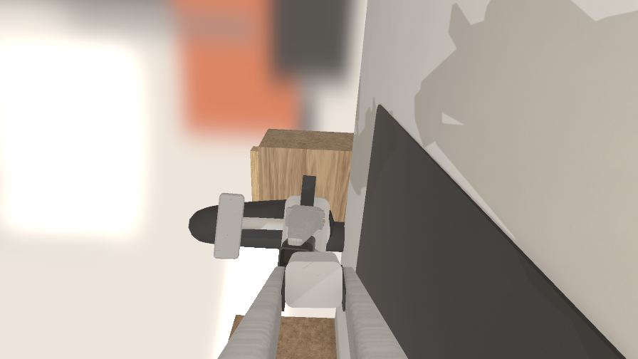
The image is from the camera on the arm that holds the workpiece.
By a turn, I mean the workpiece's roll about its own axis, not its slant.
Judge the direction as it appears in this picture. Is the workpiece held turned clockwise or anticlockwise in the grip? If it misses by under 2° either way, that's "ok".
ok
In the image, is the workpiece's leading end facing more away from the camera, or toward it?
Away
